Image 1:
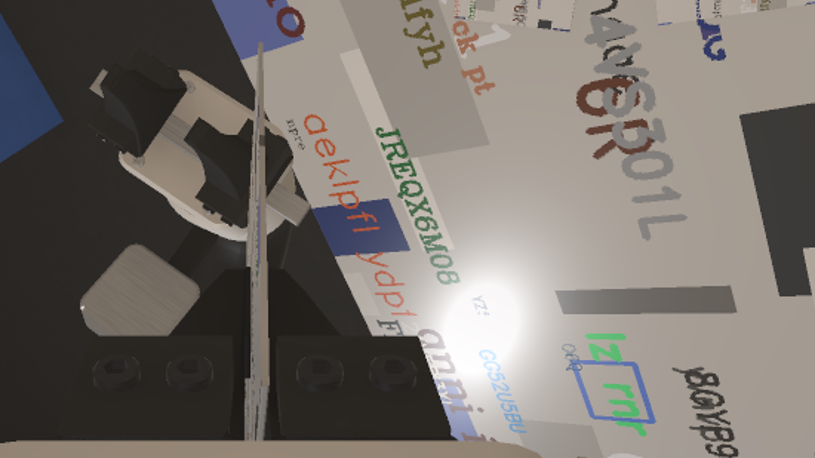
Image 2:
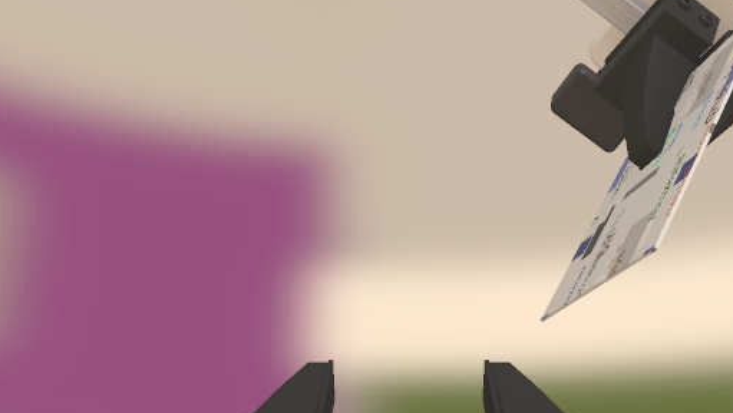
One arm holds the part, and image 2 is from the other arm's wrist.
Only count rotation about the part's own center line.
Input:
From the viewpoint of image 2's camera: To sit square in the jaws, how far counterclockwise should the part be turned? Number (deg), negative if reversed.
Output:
-3
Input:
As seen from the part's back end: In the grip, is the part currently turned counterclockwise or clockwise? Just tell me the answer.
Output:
clockwise
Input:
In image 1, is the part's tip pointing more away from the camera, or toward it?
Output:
away
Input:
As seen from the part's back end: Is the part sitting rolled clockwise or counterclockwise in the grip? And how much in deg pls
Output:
clockwise, 3 degrees
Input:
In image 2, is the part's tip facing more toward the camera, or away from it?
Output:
toward
